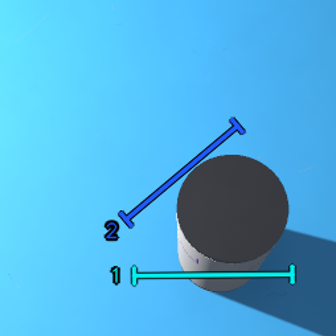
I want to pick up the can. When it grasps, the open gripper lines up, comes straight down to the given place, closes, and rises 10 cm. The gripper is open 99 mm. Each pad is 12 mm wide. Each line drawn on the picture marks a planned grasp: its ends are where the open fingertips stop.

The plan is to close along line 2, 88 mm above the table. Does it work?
No
